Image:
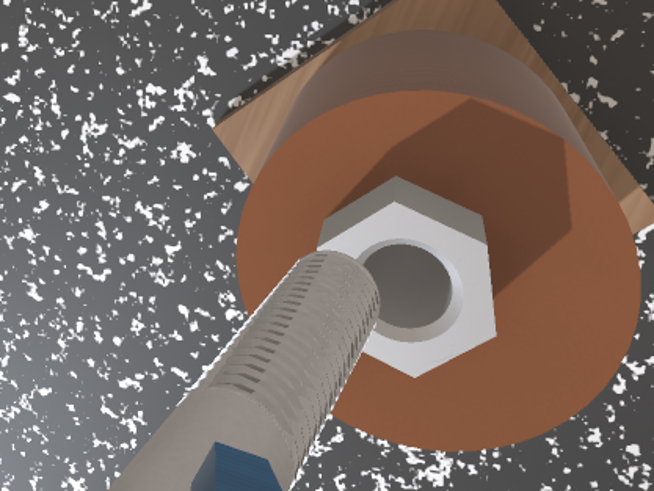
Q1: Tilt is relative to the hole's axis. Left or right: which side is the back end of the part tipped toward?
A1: Left
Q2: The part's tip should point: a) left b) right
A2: a
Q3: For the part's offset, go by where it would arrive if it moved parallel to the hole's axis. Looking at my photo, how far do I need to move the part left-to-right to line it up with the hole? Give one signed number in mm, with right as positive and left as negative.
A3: +11.8 mm
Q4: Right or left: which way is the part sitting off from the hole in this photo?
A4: left
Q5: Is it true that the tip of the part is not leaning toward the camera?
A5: Yes
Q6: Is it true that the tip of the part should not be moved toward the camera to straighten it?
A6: No
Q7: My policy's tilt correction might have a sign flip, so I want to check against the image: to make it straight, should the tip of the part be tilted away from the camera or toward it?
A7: The tip should be tilted toward the camera.
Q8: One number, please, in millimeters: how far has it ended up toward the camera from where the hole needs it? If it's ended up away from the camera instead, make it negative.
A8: +6.3 mm
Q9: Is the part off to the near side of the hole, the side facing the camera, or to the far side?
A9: near
